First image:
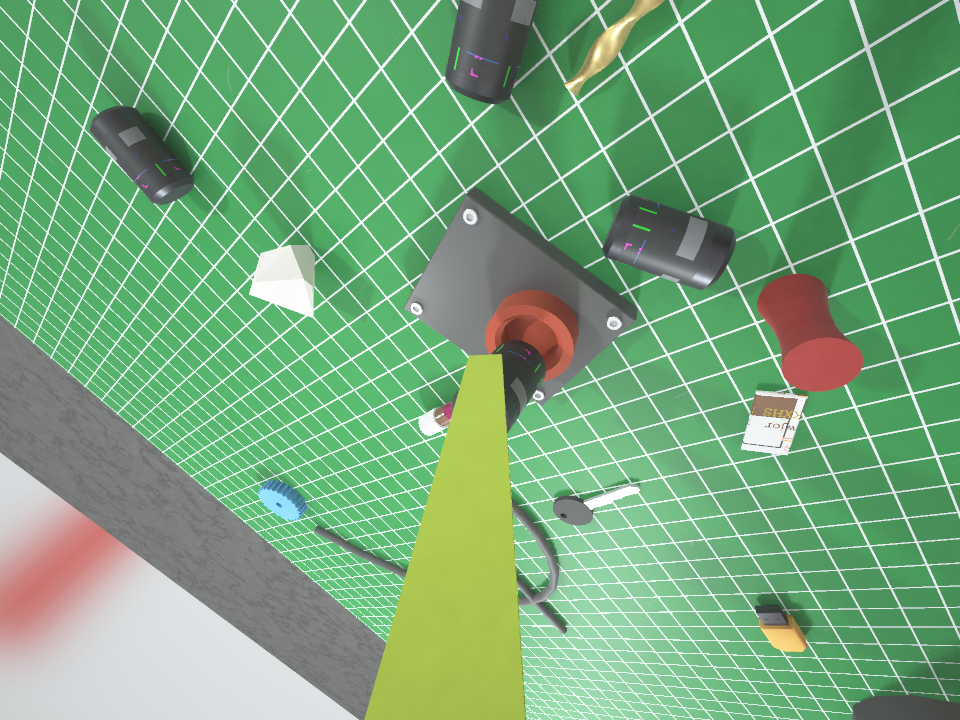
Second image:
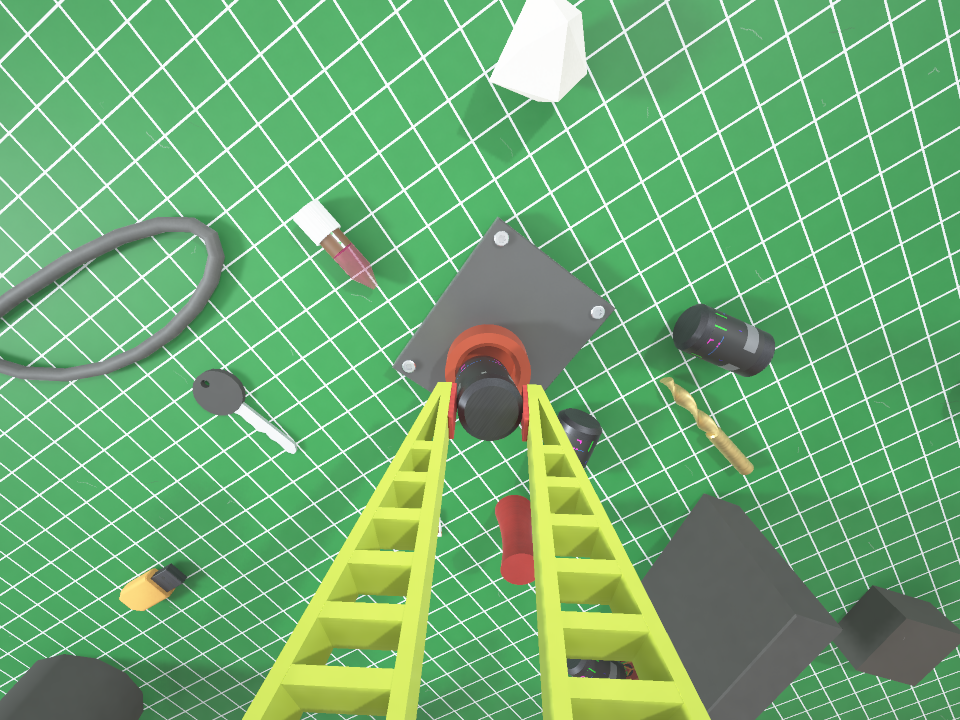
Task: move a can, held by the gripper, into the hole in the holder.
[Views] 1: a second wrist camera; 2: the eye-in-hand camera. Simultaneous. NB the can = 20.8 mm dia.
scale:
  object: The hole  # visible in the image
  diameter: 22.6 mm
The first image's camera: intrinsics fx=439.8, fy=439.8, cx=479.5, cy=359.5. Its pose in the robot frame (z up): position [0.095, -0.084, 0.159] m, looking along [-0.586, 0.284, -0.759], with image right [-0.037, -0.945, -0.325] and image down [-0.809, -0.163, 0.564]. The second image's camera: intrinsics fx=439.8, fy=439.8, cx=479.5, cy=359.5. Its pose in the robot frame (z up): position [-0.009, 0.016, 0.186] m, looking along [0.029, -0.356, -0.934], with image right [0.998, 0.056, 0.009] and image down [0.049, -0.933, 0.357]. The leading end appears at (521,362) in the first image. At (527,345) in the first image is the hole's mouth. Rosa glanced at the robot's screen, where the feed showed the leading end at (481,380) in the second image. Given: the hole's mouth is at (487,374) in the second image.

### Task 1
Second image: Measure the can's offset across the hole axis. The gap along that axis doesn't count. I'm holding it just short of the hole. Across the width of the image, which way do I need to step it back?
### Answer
To the right.
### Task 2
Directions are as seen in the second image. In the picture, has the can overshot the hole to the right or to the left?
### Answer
It has overshot to the left.
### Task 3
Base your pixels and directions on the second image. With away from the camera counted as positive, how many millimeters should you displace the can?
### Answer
0.8 mm
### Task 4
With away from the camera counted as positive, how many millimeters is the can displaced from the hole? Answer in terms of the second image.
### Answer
-0.8 mm
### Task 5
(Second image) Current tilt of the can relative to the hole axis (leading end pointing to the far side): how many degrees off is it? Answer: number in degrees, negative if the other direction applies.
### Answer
+8
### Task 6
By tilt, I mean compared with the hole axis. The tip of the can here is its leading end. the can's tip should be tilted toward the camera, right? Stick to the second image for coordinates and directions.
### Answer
yes
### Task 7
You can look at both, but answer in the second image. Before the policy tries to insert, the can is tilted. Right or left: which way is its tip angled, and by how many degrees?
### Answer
Left, 4 degrees
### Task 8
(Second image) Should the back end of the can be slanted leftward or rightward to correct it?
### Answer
It should be slanted leftward.
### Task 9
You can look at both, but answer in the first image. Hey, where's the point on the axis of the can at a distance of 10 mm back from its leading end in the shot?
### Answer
(510,375)
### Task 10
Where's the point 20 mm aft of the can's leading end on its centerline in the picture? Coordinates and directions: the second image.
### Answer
(486,396)
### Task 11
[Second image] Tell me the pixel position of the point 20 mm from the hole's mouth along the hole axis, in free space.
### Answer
(489,395)
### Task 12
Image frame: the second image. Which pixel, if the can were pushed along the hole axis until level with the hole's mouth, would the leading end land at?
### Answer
(481,372)
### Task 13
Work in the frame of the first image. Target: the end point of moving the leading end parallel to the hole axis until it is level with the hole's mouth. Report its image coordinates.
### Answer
(526,350)
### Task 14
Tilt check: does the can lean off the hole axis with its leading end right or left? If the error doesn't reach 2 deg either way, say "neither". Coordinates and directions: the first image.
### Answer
Right
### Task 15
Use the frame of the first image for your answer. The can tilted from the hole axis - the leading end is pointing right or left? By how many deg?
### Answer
9 deg right
